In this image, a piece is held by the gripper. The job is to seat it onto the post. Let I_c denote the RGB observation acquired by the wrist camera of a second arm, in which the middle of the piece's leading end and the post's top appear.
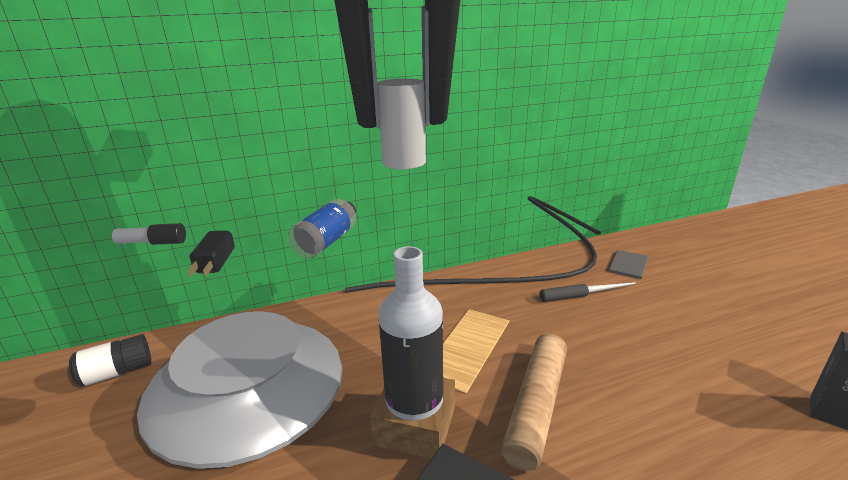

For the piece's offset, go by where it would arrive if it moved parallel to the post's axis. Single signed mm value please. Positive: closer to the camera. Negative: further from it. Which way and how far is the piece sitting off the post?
1.6
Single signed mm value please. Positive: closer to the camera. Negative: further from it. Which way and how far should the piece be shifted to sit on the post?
-1.6
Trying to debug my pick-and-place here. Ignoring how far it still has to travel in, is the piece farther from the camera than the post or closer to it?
Closer
